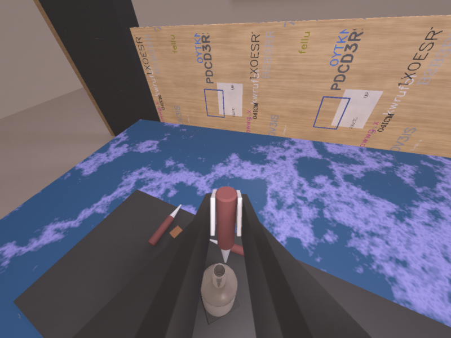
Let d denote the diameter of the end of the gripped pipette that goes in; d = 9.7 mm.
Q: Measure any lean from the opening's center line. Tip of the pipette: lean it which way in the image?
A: Left
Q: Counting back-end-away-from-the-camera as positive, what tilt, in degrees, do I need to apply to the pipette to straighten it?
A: -4 degrees
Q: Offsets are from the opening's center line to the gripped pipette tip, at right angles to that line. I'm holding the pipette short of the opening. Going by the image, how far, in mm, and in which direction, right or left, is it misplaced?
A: 5 mm, right
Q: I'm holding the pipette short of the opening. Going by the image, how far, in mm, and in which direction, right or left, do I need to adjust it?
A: 5 mm, left
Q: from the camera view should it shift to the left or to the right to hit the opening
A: to the left
